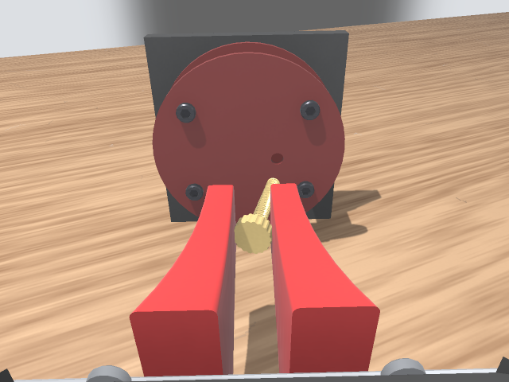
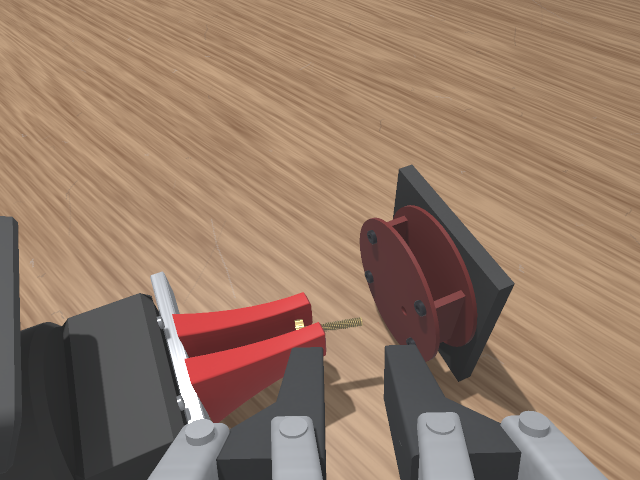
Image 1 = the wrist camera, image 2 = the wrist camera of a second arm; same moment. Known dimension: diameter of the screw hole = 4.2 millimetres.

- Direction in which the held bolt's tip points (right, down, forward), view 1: [0.23, -0.50, 0.84]
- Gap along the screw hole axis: 18.7 mm
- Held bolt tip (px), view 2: [361, 321]
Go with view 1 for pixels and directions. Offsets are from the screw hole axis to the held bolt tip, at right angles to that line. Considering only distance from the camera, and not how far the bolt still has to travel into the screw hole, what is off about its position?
It is too close to the camera
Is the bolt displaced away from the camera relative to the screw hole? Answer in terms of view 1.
No
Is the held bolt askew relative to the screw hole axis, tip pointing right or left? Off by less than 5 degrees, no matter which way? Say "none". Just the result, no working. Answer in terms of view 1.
Right
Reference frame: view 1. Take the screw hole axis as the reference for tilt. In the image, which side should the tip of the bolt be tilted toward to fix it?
Left
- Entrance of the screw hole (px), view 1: [277, 158]
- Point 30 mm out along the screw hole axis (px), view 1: [284, 206]
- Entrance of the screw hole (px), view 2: [404, 310]
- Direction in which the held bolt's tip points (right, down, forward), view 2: [0.99, -0.14, 0.08]
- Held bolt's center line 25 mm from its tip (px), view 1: [253, 232]
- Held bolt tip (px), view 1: [273, 183]
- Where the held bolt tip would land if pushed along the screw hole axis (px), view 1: [270, 156]
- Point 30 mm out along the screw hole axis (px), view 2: [339, 337]
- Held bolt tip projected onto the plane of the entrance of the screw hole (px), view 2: [401, 305]
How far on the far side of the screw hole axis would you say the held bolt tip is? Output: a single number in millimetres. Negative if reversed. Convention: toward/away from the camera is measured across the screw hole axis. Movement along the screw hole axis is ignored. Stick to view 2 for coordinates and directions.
+0.2
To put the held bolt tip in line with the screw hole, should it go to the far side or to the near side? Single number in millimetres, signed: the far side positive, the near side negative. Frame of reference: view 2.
-0.2
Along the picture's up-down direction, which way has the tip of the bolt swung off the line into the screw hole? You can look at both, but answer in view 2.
Downward
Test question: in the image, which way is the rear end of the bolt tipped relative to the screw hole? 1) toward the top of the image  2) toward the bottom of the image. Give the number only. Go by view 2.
1
